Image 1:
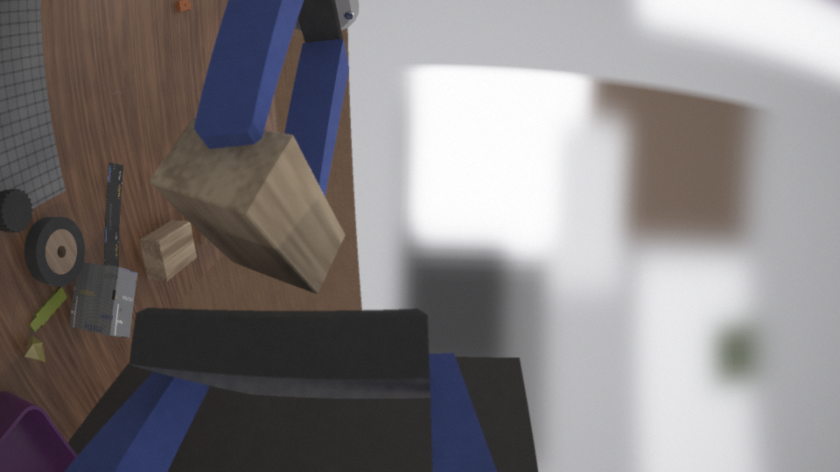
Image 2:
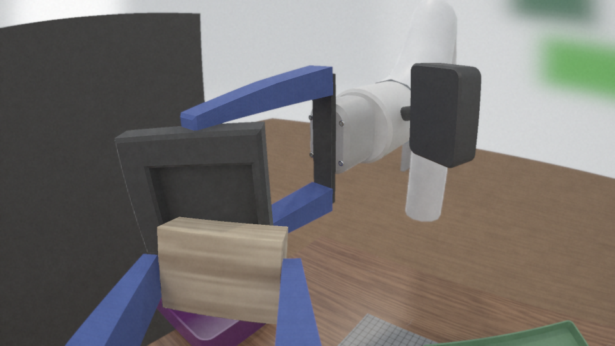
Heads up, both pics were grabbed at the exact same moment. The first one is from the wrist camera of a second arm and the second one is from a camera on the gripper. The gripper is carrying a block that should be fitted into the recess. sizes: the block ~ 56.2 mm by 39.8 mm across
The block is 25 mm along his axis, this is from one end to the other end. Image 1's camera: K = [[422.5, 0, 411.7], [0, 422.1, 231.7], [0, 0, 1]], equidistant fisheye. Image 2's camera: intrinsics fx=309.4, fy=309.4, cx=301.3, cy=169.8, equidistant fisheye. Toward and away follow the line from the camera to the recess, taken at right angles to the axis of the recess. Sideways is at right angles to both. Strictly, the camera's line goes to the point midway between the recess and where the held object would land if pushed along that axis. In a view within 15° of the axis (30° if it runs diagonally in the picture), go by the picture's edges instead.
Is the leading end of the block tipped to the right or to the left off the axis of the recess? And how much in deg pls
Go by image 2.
right, 11°
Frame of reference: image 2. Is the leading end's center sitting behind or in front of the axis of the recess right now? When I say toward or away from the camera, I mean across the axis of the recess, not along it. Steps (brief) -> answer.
Image 2: leading end at [231, 259], recess at [202, 203]
Image 1: leading end at [237, 244], recess at [303, 337]
Let g be the gap along the axis, d the offset away from image 2's camera, and s the offset to the right in image 2
s ≈ 25.3 mm
In image 2 it looks 18.2 mm out along the axis: 0.58 g + 0.81 d - 0.1 s = 18.2
In image 1 it looks 27.6 mm out along the axis: 0.98 g - 0.13 d + 0.13 s = 27.6
Solving: g = 25.8 mm, d = 7.2 mm
Answer: behind
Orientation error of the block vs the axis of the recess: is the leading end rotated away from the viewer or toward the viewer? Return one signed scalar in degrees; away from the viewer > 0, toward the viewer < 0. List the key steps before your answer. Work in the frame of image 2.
If it were straight, the block would be seen about 43° from end-on
It's seen about 24° from end-on
Its back end leans 43 - 24 = 19° toward the viewer, so its leading end points away from the viewer
Answer: +19
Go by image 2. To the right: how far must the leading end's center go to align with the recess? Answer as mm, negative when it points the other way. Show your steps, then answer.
Leading end at [231, 259], recess at [202, 203]
Gap along the axis ≈ 25.7 mm
Pushed straight in, it lands at [239, 231]
Its miss has a component of 44.6 px to the right
Scale that way ≈ 1.77 px/mm
Offset = 44.6 / 1.77 = 25.2 mm
Answer: -25.2
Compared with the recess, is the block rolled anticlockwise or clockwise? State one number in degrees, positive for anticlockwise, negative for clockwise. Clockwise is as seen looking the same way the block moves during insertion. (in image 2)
-5
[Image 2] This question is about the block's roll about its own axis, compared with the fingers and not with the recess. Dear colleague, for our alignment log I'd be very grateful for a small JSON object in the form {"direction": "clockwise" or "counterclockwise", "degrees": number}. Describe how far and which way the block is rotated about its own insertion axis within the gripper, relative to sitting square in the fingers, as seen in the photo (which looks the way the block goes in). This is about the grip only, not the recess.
{"direction": "clockwise", "degrees": 5}
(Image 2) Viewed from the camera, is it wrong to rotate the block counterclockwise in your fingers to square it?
No
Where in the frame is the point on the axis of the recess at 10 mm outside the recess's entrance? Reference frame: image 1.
[304, 308]
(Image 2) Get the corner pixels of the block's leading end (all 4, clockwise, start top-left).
[180, 217], [287, 227], [283, 299], [182, 286]
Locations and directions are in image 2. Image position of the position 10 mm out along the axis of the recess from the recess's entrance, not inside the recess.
[197, 212]
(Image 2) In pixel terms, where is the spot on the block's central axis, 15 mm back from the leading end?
[222, 270]
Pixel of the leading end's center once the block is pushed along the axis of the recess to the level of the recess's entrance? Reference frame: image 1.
[227, 323]
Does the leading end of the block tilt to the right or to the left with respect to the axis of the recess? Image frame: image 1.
left
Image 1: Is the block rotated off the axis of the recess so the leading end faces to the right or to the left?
left
